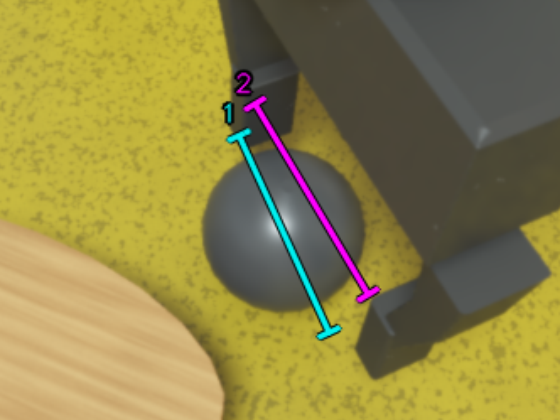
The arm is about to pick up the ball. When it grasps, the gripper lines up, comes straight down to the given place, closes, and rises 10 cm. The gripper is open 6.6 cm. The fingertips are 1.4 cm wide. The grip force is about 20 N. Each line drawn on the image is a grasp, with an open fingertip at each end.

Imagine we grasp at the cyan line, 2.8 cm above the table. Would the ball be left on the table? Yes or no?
No
